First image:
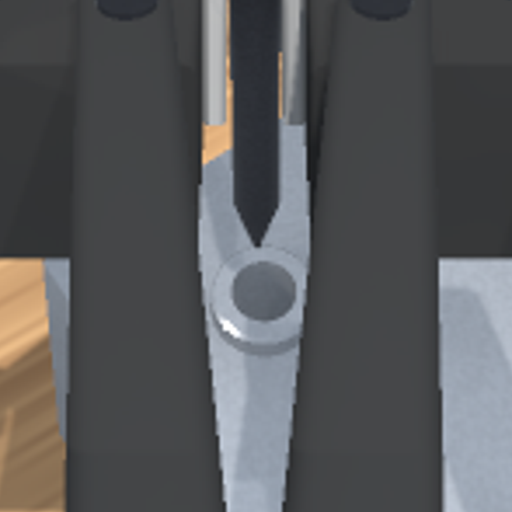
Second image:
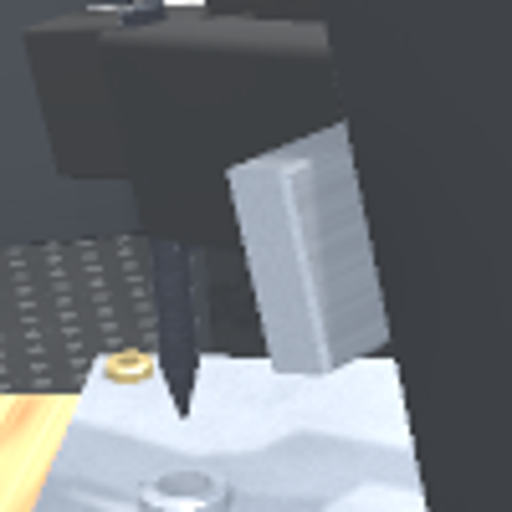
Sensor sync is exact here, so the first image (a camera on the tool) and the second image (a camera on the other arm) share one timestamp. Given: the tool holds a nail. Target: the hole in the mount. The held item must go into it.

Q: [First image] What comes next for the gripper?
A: Shift the nail 1.6 mm further from the camera. Then guide it straight in.

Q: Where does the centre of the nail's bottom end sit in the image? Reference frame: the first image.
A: (257, 245)

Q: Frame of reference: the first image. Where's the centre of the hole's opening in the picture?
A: (264, 291)

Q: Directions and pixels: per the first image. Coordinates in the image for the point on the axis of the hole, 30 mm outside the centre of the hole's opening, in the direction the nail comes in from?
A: (264, 95)

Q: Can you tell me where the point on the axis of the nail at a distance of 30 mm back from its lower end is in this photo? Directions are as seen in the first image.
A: (255, 38)

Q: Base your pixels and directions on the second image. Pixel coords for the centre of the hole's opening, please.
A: (184, 484)

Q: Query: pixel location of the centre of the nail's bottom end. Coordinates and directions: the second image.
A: (184, 419)

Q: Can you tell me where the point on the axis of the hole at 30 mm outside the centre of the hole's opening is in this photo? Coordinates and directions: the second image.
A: (165, 257)

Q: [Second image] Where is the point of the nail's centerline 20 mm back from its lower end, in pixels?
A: (170, 265)

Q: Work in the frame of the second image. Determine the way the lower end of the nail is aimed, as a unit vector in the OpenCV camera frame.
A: [0.02, 0.86, 0.50]

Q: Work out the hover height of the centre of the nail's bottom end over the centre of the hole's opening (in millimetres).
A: 9.7 mm

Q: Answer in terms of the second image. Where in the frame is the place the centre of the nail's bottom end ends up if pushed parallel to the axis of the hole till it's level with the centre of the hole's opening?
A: (189, 490)

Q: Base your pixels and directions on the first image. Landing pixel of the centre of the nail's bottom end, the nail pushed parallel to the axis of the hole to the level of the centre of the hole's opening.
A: (257, 305)
